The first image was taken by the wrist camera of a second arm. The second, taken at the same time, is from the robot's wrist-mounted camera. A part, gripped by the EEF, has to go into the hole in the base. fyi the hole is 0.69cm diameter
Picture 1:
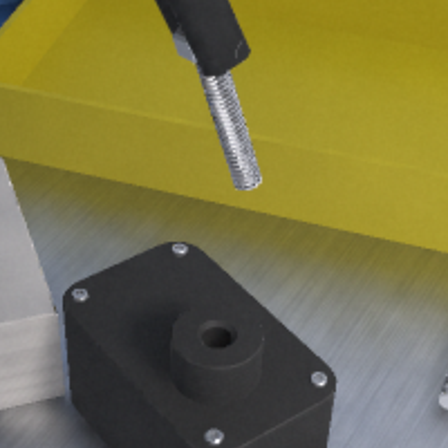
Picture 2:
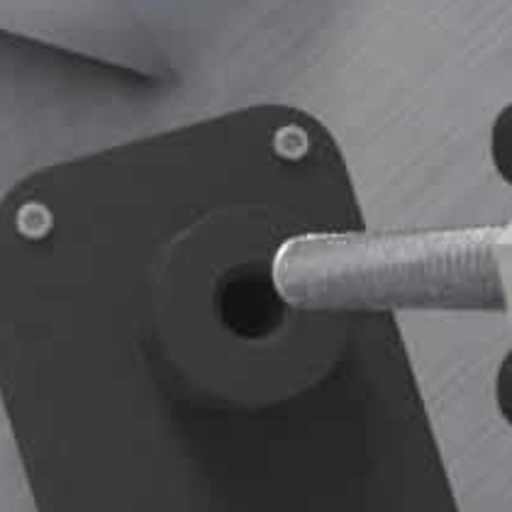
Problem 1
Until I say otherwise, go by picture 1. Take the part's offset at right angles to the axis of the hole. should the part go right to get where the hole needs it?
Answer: no

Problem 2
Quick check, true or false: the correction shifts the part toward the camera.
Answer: True

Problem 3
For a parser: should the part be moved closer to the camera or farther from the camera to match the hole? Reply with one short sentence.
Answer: It should be moved closer to the camera.

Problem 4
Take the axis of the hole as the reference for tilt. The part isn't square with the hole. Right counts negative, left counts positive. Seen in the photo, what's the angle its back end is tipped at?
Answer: 17°

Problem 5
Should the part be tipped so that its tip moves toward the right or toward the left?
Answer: Its tip should move toward the left.

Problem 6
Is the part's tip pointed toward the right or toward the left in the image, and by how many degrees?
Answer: Toward the right, 17°
